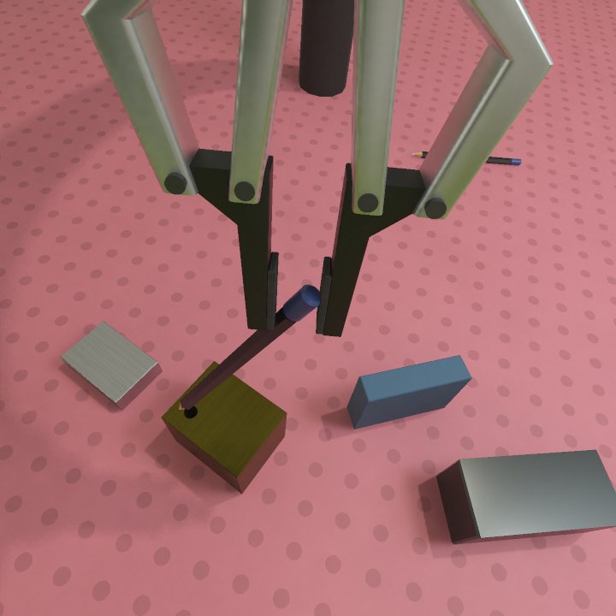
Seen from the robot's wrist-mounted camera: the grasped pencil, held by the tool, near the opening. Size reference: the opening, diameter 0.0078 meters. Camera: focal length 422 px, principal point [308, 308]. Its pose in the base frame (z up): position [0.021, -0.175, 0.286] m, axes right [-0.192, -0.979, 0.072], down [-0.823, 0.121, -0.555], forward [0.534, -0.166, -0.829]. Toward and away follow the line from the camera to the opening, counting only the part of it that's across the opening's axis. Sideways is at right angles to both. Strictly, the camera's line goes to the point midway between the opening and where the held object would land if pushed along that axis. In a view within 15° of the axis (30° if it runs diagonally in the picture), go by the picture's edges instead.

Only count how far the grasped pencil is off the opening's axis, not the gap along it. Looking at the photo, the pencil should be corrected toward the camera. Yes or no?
No
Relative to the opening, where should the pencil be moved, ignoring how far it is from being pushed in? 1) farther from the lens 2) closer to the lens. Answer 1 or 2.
1
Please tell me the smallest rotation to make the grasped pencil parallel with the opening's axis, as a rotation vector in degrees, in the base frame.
[-27, 8, 0]
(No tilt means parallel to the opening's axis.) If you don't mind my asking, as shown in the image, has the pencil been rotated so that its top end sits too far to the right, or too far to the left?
Its top end sits 22° too far to the right.
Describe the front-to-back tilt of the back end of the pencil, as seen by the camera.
Leaning toward the camera
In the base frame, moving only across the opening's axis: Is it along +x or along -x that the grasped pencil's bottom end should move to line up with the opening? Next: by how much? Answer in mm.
+x, 11.7 mm
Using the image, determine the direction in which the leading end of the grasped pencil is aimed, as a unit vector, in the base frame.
[0.13, 0.45, -0.89]
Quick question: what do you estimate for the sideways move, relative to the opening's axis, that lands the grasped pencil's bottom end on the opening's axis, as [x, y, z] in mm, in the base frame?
[11.7, 0.0, 0.0]
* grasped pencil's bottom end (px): [179, 408]
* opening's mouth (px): [190, 412]
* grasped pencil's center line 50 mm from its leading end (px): [217, 376]
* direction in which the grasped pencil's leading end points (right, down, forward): [-0.53, 0.44, 0.73]
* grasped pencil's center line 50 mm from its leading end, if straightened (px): [157, 363]
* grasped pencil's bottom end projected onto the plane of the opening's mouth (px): [191, 431]
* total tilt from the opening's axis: 28°
